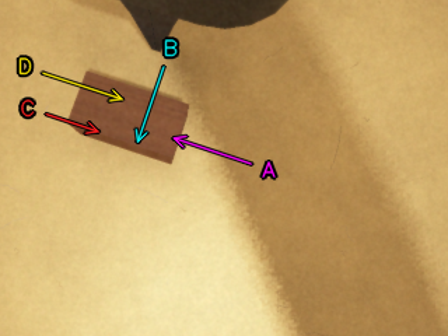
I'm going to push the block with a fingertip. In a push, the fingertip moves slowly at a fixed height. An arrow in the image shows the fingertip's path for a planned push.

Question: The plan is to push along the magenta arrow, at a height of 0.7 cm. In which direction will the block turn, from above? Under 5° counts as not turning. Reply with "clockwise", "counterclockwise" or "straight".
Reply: straight
